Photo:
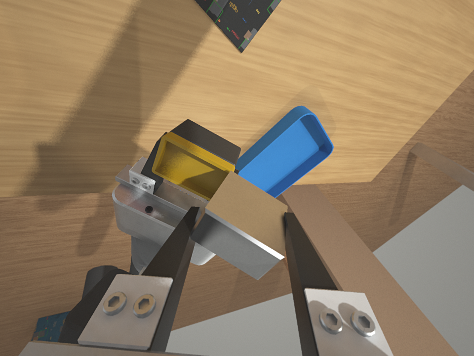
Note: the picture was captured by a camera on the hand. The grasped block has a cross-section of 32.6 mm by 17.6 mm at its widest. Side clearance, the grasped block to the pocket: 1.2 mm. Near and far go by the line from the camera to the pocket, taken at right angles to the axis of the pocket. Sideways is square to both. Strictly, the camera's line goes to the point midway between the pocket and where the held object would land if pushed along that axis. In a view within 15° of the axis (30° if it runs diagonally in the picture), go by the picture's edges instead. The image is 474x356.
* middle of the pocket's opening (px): (191, 172)
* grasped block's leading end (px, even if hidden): (250, 199)
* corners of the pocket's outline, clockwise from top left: (164, 139), (229, 173), (213, 200), (154, 170)
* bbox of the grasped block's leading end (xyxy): [218, 171, 284, 224]
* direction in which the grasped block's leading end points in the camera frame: [0.26, -0.45, 0.86]
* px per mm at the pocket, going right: 2.0
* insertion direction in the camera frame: [0.15, -0.51, 0.85]
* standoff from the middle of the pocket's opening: 3 mm
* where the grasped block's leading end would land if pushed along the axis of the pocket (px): (251, 195)
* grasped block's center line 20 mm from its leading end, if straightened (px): (246, 227)
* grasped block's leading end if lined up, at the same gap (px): (188, 175)

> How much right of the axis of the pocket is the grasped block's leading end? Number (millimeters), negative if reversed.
33

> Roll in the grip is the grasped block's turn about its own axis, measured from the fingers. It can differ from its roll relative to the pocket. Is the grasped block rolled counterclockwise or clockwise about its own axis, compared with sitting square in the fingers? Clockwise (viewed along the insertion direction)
clockwise

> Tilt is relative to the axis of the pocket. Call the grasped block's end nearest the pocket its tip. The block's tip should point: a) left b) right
a

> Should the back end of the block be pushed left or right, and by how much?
Right, 7°
